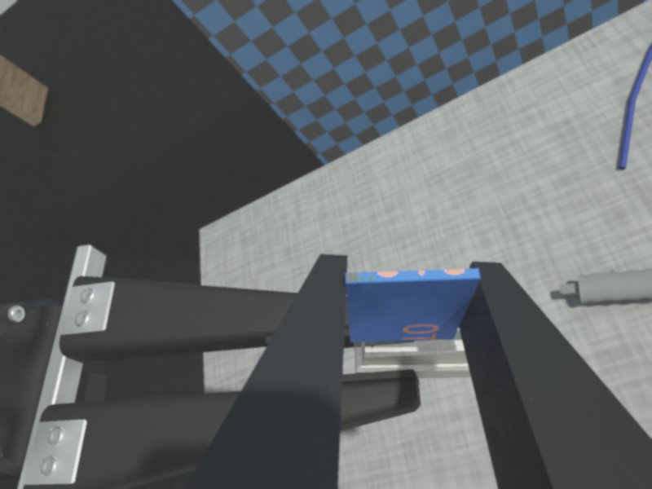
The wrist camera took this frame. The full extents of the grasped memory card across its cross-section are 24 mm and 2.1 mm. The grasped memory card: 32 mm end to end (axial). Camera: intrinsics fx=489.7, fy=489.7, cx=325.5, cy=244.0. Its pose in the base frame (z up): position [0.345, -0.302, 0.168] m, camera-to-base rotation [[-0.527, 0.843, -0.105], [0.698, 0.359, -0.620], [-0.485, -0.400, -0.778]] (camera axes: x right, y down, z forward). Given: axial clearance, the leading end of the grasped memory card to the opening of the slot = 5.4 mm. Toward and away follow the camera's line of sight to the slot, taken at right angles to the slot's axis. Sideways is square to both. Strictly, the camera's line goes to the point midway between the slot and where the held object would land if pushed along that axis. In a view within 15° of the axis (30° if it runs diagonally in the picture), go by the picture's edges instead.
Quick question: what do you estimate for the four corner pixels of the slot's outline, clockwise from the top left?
(374, 331), (472, 330), (474, 340), (374, 341)

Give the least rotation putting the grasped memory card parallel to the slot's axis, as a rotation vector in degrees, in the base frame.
[-4, 0, -1]

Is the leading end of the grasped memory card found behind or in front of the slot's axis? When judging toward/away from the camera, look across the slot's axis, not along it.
In front

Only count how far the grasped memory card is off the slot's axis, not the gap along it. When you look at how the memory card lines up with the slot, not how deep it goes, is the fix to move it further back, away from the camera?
Yes

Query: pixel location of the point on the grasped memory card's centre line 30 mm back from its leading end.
(411, 280)

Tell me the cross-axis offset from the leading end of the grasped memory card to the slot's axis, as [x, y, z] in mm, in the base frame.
[-4.9, 3.4, -3.0]

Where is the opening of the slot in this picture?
(424, 335)

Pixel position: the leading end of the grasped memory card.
(401, 337)

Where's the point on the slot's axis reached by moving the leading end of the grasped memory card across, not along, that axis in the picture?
(427, 329)

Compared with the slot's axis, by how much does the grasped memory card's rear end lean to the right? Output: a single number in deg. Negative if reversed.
-4

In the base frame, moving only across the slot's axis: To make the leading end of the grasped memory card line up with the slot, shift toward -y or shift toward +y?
+y

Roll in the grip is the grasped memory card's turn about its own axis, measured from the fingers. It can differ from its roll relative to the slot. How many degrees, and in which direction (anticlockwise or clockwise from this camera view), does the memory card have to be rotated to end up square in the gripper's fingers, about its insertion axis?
4°, clockwise

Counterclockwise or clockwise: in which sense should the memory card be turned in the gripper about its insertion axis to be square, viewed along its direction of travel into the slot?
Clockwise

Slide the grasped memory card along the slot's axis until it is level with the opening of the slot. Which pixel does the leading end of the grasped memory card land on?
(398, 343)
